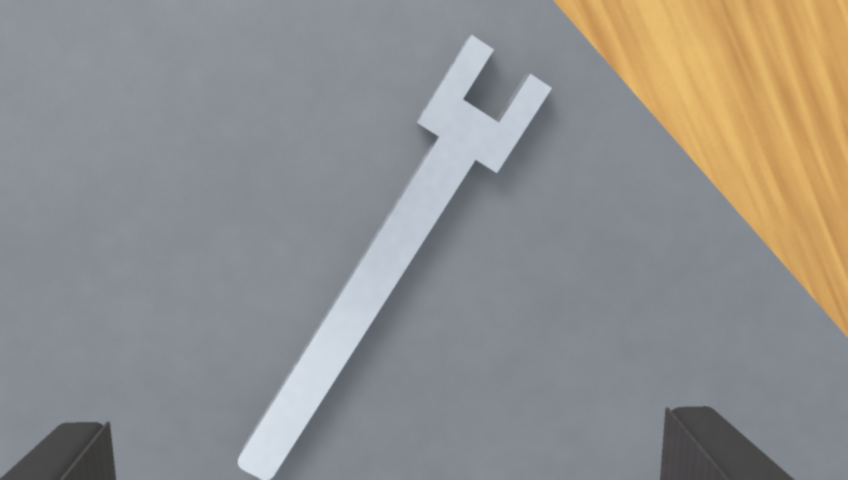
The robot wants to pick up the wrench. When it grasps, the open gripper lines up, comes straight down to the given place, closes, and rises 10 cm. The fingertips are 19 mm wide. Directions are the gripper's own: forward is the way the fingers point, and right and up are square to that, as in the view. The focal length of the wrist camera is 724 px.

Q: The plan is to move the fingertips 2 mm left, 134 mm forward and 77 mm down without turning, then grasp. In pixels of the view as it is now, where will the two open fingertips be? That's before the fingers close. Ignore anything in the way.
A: (260, 466) and (513, 458)

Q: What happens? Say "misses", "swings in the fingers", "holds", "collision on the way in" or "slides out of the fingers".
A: collision on the way in
